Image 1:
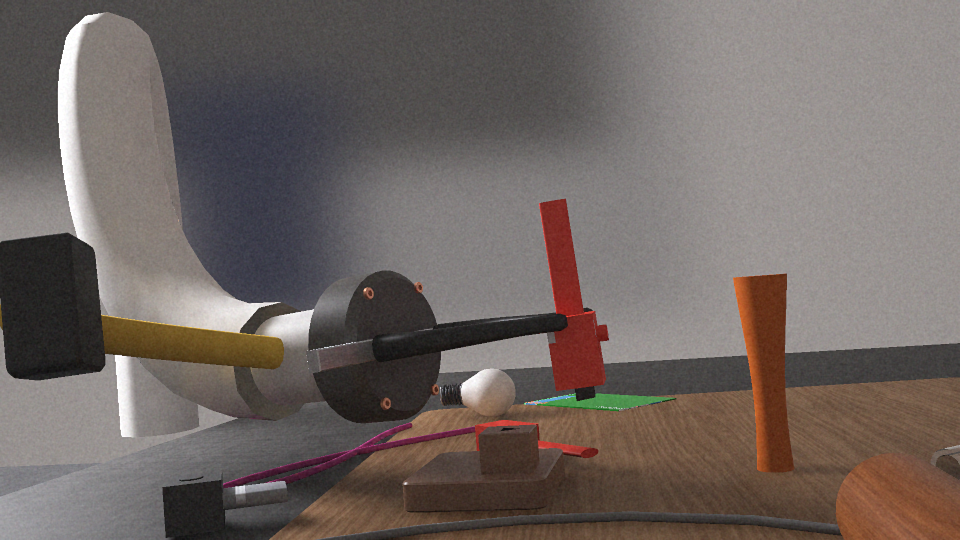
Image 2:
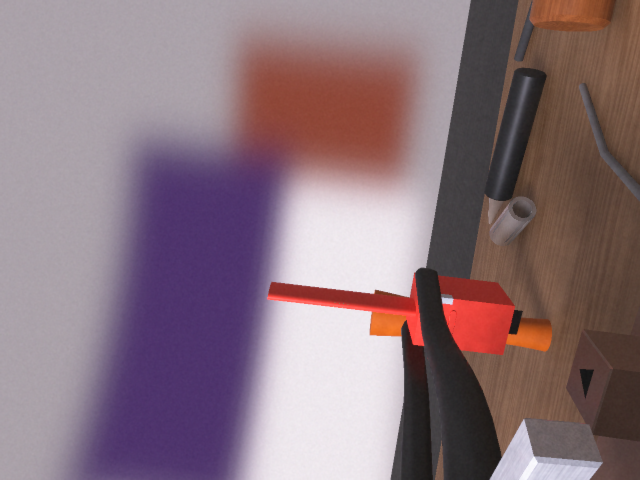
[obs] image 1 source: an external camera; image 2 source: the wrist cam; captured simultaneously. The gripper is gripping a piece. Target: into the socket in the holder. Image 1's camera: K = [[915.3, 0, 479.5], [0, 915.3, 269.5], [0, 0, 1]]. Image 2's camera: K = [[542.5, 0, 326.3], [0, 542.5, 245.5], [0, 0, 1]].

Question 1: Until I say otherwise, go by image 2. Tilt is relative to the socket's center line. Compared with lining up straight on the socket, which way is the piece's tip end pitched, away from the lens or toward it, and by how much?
Away from the lens, 4°

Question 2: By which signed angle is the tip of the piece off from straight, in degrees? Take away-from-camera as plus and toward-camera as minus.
+4°

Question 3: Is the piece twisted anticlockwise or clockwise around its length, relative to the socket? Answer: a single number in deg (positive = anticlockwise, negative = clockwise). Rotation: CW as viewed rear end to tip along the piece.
1

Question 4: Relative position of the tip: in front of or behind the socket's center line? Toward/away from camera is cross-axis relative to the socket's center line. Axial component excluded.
Behind

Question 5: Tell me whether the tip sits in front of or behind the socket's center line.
Behind
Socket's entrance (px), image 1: (507, 429)
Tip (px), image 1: (583, 399)
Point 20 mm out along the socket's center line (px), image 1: (503, 376)
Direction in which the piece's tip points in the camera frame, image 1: [0.15, 0.99, -0.02]
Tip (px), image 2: (517, 319)
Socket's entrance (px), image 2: (586, 379)
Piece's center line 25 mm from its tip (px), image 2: (434, 309)
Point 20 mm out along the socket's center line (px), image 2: (504, 368)
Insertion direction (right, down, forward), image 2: [0.99, 0.12, -0.06]
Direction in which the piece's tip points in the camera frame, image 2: [0.99, 0.12, 0.02]
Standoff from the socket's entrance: 0.0100 m
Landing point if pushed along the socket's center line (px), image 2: (551, 323)
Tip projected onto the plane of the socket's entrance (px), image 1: (585, 425)

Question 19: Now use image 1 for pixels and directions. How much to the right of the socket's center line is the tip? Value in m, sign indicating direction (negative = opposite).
0.0291

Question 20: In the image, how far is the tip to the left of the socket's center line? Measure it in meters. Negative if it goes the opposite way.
-0.0291
